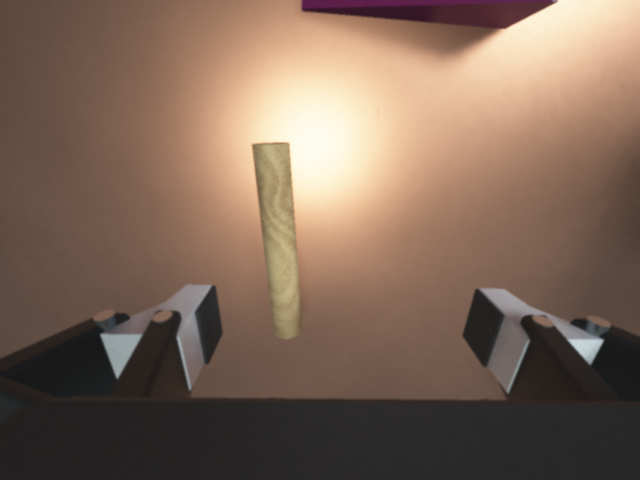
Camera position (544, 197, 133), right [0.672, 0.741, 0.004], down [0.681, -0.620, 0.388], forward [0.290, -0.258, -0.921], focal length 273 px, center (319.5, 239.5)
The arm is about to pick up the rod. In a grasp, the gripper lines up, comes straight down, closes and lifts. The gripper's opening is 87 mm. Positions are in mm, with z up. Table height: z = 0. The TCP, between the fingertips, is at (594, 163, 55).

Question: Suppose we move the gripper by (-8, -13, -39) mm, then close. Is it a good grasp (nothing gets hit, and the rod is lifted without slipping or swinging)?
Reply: No

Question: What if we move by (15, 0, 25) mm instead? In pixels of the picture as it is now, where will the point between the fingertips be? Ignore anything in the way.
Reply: (387, 399)

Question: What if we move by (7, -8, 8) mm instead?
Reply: (342, 353)

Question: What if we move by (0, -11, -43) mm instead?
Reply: (320, 269)

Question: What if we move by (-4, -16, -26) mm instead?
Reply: (306, 287)
